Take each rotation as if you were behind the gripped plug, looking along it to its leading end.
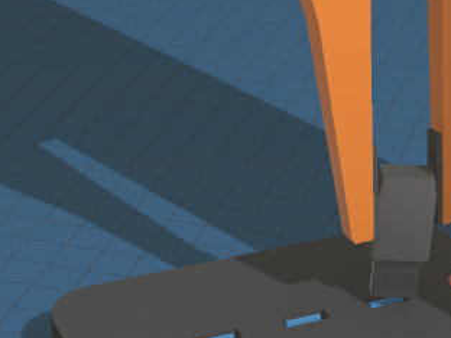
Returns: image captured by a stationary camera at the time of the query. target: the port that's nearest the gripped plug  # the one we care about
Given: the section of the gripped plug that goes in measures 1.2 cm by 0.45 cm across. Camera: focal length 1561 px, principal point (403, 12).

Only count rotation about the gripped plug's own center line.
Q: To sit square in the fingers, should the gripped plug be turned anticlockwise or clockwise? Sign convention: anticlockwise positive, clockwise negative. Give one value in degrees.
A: 21

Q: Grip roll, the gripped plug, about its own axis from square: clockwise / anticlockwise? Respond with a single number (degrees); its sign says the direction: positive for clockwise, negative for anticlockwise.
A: 21

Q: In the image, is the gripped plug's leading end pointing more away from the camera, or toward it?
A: Away
